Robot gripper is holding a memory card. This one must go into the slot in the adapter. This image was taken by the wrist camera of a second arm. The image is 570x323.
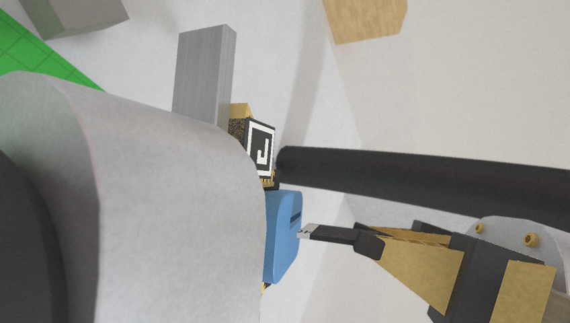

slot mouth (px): (296, 216)
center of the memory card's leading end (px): (302, 229)
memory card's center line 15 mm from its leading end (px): (337, 234)
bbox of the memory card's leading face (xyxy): [295, 222, 308, 237]
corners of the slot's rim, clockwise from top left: (290, 217), (301, 211), (300, 215), (289, 223)
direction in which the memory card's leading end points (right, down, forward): [-0.96, -0.06, 0.28]
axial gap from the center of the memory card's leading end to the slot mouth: 3.6 mm
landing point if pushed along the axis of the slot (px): (294, 228)
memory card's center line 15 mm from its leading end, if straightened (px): (337, 233)
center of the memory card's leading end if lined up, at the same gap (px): (304, 217)
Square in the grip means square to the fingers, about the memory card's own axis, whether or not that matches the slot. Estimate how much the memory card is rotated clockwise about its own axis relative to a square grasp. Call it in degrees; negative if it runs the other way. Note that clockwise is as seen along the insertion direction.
-4
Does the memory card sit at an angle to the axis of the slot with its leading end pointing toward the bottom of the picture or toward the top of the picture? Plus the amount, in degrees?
0 degrees
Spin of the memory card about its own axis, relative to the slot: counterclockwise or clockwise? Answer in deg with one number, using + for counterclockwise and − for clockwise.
1
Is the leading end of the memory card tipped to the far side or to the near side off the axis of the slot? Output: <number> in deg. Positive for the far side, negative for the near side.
3
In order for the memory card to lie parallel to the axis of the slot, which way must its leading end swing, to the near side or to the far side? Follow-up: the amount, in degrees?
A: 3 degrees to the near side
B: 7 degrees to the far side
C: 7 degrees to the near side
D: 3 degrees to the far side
A
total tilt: 3 degrees
